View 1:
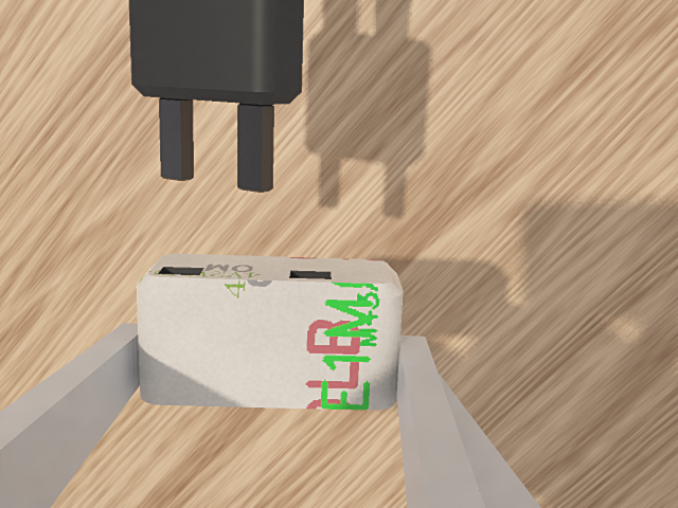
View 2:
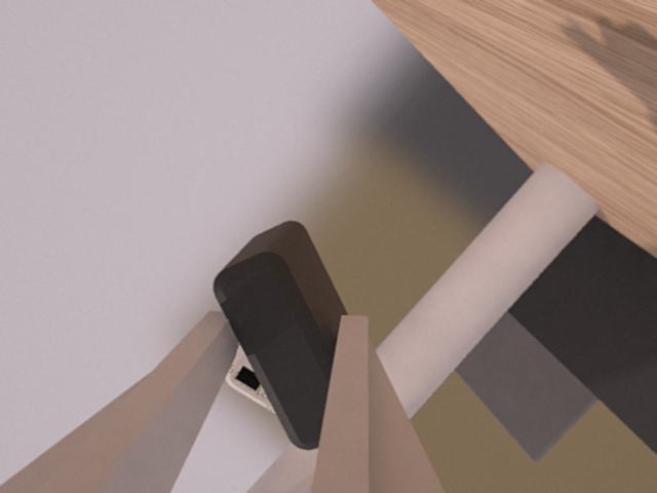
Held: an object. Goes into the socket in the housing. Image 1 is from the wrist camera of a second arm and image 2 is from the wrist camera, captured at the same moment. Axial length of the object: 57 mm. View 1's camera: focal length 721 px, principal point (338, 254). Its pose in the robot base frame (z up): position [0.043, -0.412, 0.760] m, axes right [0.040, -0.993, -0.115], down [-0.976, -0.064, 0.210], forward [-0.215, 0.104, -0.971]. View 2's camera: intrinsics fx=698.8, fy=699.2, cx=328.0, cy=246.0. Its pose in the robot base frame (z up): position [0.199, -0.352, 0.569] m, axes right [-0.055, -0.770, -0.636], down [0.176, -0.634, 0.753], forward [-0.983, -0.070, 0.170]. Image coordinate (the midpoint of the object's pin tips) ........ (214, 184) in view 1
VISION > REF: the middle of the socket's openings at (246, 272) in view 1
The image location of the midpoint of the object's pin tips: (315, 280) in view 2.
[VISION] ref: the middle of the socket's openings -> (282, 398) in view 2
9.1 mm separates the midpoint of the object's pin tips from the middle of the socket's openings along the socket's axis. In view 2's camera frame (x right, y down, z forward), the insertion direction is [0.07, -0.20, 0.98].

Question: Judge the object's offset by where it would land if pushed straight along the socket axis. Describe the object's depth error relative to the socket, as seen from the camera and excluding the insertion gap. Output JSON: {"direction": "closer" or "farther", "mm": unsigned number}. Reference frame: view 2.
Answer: {"direction": "closer", "mm": 38.3}
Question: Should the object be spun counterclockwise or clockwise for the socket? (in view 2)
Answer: Counterclockwise
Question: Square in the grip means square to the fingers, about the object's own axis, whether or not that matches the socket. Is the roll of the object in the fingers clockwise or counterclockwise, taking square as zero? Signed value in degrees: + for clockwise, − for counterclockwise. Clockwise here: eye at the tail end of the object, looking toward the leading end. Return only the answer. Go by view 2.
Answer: -27
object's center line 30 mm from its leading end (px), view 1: (214, 40)
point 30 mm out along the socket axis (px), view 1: (246, 92)
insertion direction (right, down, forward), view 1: [-0.04, 0.97, 0.25]
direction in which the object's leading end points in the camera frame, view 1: [-0.04, 0.97, 0.25]
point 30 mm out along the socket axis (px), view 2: (265, 449)
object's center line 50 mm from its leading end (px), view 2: (290, 345)
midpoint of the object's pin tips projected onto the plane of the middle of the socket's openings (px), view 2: (318, 272)
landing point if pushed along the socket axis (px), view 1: (215, 225)
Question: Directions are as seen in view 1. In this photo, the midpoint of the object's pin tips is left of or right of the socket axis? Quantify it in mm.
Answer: left, 5.8 mm
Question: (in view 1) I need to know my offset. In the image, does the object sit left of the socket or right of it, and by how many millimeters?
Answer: Left of it, 5.8 mm
